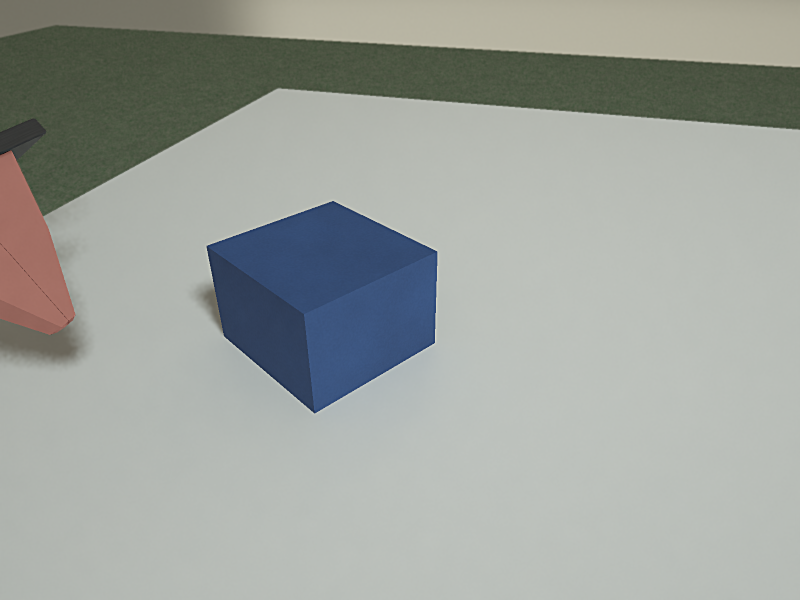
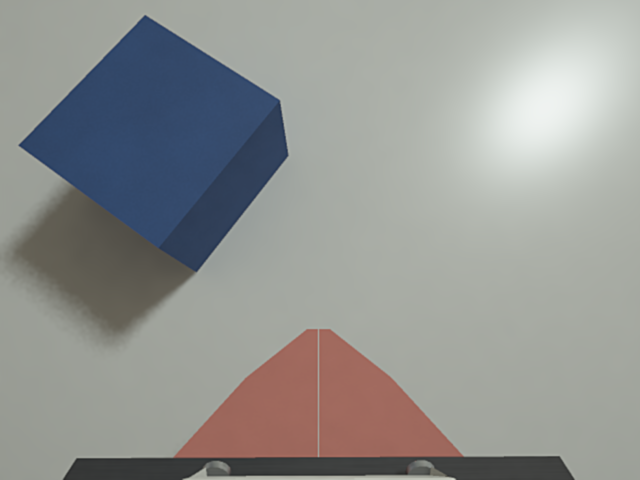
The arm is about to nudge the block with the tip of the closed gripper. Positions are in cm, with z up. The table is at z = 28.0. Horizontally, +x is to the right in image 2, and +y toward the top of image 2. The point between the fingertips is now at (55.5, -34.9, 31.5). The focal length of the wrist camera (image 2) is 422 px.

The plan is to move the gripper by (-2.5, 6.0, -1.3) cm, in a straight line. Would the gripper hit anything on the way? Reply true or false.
true
